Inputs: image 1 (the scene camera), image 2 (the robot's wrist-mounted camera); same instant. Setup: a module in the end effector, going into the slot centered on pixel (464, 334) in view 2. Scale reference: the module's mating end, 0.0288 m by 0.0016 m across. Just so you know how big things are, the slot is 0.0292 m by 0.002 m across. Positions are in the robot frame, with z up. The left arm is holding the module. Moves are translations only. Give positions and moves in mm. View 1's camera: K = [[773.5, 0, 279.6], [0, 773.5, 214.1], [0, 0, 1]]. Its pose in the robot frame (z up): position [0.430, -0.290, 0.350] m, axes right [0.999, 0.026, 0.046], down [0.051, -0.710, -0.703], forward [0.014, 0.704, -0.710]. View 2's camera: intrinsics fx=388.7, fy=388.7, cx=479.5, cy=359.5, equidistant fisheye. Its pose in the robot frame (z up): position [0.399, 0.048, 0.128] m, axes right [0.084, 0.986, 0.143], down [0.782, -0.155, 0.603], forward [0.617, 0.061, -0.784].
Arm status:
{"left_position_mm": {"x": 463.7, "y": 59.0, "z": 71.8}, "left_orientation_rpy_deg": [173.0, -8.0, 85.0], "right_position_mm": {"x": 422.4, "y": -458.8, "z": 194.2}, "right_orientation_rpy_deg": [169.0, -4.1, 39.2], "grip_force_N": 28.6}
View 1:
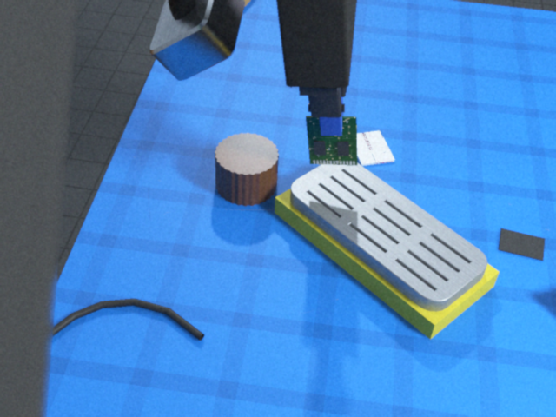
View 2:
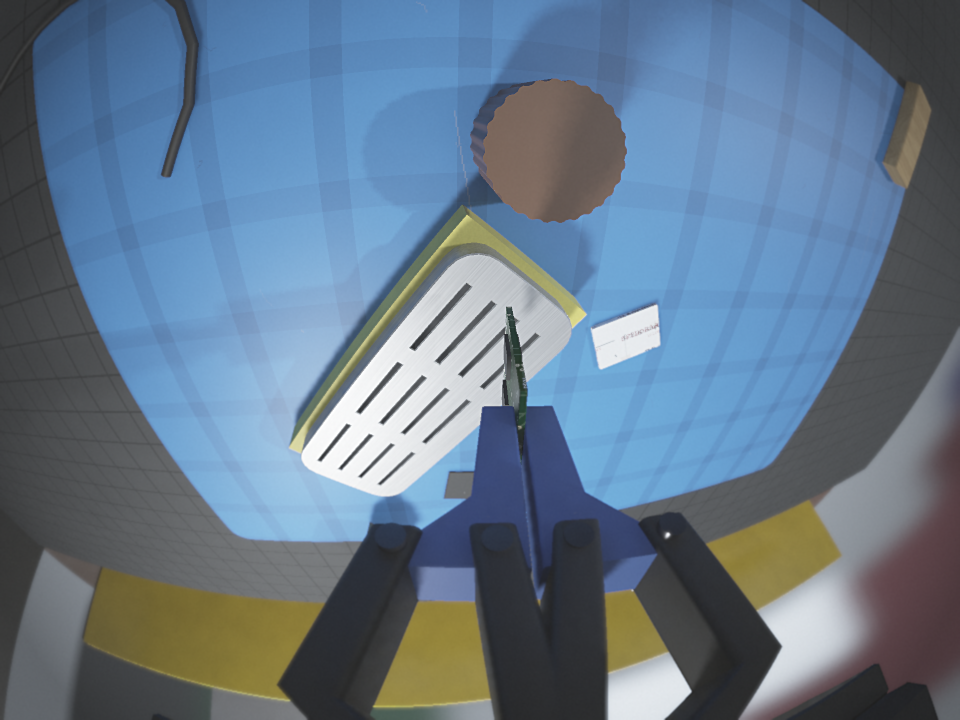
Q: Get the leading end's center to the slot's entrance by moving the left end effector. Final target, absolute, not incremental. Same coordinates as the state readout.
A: {"x": 466.1, "y": 47.8, "z": 55.8}
